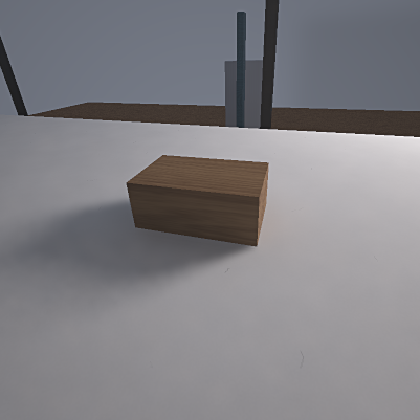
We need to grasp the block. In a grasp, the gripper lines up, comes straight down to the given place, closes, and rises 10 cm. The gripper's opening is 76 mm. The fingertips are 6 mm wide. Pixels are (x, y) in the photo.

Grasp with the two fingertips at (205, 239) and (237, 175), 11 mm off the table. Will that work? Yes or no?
Yes
